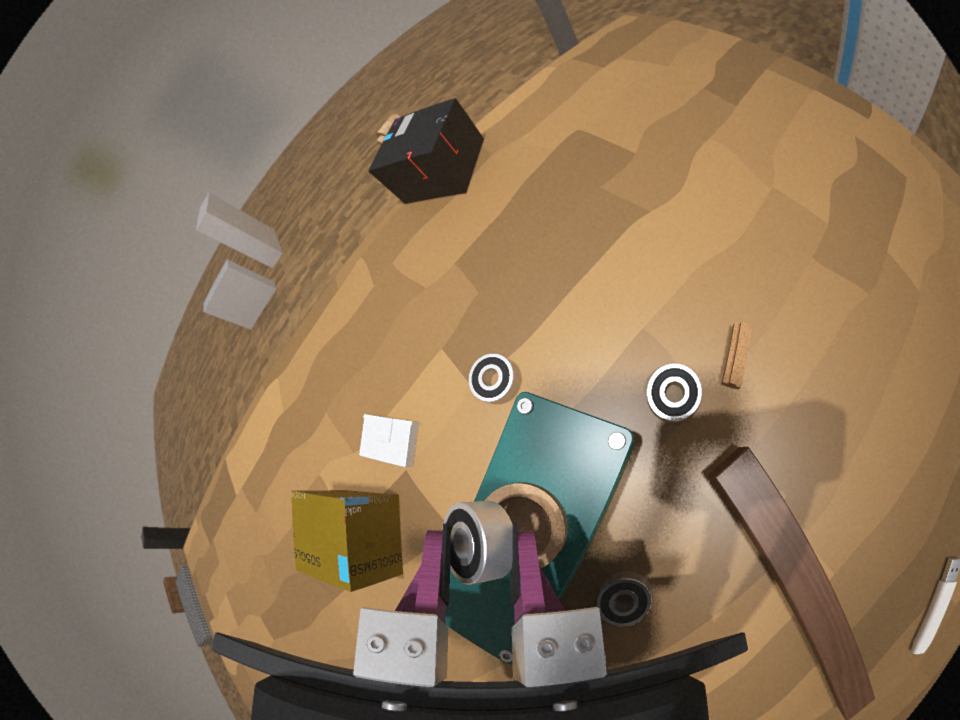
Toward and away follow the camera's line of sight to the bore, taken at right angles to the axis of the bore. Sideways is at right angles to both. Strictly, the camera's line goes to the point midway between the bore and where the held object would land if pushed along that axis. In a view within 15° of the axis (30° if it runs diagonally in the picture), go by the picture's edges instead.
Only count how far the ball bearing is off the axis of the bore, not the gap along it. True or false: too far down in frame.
False
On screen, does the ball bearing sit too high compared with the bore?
Yes
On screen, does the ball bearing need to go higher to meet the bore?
No
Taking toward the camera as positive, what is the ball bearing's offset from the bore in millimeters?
3.0 mm
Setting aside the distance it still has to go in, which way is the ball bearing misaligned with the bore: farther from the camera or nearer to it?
Nearer
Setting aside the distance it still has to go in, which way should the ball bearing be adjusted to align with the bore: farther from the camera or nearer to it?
Farther
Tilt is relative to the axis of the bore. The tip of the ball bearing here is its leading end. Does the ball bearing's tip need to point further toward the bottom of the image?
No
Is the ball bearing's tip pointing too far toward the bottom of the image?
Yes
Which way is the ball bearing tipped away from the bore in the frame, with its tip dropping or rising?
dropping
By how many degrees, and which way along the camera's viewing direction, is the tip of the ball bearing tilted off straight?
26° toward the camera
